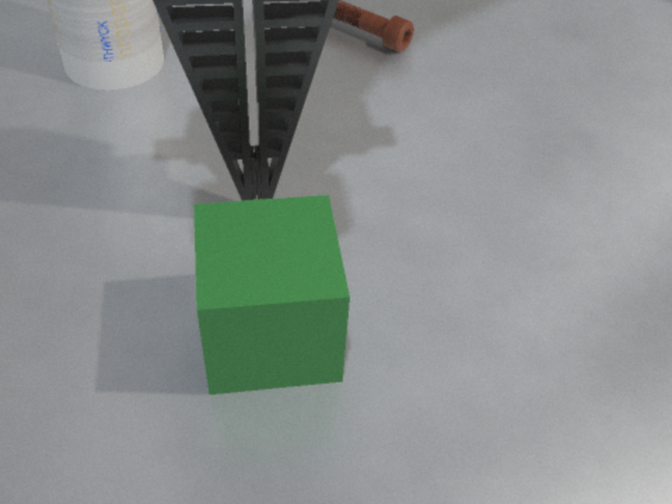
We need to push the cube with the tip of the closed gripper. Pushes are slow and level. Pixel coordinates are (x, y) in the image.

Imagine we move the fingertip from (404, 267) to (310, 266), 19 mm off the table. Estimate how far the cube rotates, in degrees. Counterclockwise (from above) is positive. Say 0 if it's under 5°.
18

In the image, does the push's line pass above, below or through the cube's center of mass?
Above it

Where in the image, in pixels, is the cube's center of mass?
(269, 294)
